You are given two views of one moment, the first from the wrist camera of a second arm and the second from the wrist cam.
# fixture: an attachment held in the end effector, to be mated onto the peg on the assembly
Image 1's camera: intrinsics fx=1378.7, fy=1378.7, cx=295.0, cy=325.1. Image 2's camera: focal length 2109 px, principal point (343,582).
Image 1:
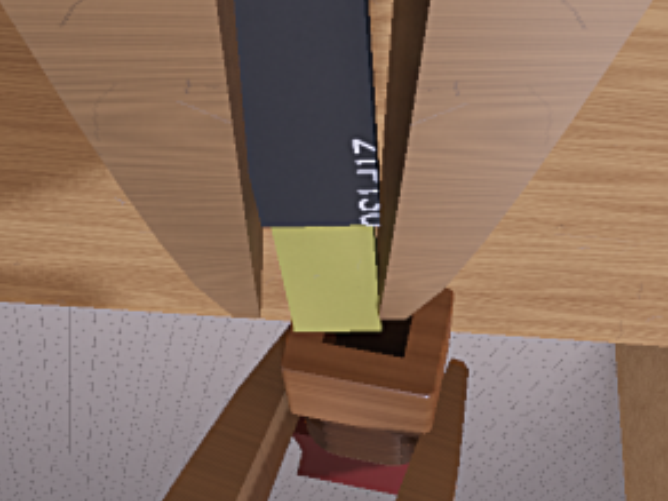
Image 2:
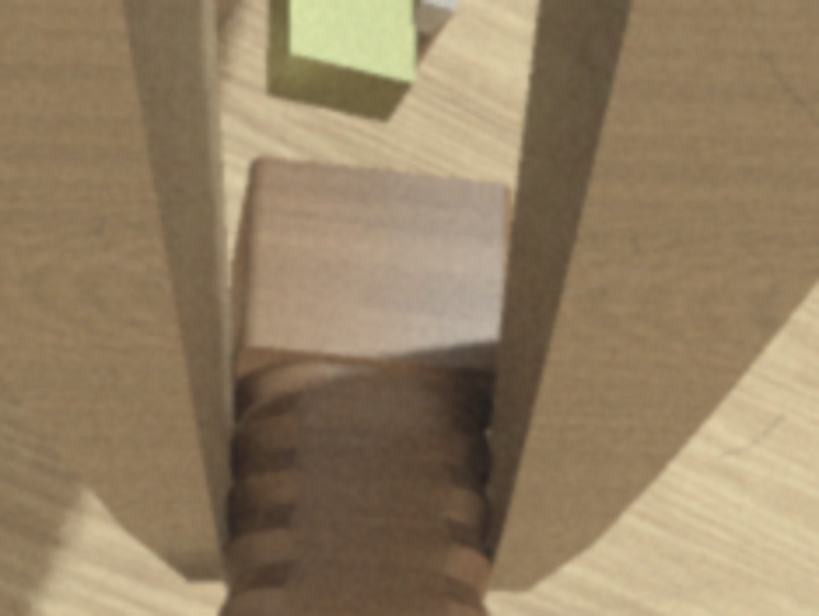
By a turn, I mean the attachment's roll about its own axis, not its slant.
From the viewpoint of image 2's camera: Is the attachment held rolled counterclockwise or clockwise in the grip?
Clockwise
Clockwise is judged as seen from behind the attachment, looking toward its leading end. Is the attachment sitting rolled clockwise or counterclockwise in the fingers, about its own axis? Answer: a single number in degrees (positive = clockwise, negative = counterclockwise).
8
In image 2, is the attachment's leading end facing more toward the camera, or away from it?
Away
